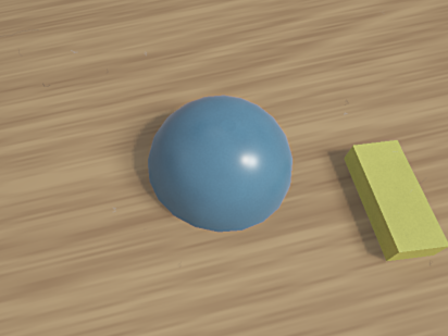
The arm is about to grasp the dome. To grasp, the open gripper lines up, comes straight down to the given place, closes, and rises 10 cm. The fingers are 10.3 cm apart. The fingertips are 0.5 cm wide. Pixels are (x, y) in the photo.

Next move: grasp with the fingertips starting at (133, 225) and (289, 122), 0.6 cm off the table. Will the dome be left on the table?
No.
